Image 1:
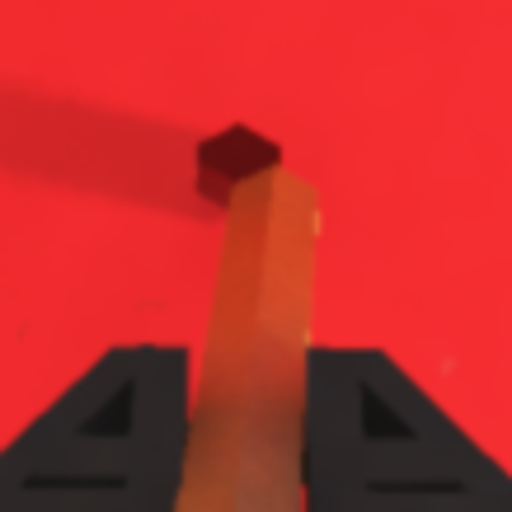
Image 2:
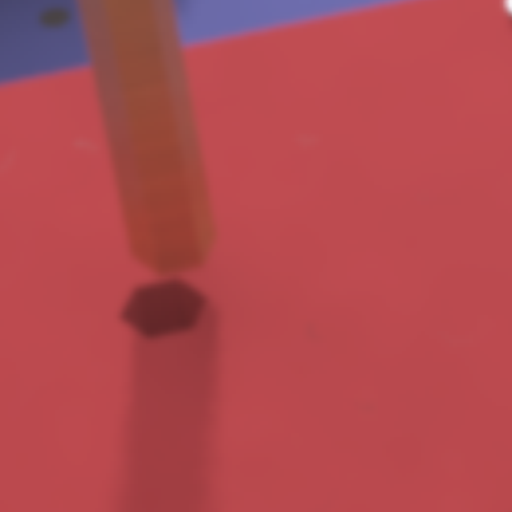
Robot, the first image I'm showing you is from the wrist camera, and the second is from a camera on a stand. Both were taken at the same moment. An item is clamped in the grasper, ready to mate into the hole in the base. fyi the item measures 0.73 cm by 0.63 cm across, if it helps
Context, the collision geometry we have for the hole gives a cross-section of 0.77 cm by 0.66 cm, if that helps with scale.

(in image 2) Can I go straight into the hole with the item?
Not yet. Swing the item's back end 2.4° to the far side, pivoting on its tip. Shift the item 2 mm left and 3 mm to the near side. Then guide it straight in.
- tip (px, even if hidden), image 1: [274, 209]
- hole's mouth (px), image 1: [237, 169]
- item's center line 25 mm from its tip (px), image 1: [261, 327]
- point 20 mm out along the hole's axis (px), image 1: [235, 256]
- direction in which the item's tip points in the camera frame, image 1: [0.03, -0.43, 0.90]
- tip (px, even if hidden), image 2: [174, 249]
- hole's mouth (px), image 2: [163, 307]
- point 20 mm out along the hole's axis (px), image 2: [128, 128]
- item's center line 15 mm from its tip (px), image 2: [149, 119]
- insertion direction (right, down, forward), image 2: [0.02, 0.69, 0.72]
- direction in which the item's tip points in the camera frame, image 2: [0.01, 0.66, 0.75]
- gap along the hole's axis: 4 mm
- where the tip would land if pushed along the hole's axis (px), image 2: [180, 280]
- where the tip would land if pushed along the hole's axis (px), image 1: [274, 194]
